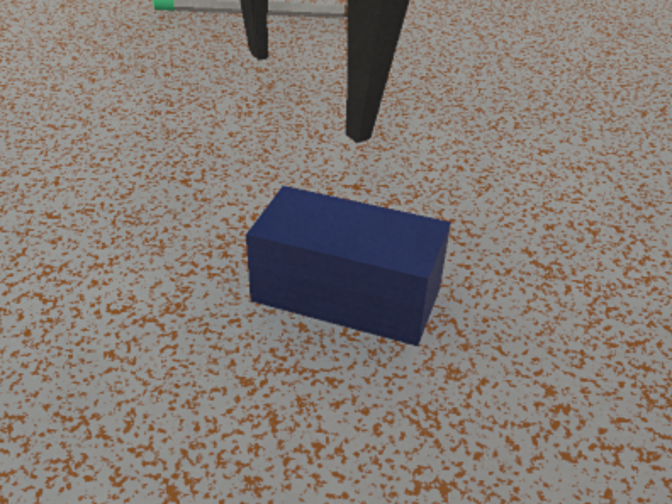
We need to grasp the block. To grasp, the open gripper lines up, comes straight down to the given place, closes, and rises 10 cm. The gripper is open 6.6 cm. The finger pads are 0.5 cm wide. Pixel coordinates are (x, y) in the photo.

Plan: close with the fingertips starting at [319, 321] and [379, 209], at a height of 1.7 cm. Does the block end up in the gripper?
Yes.
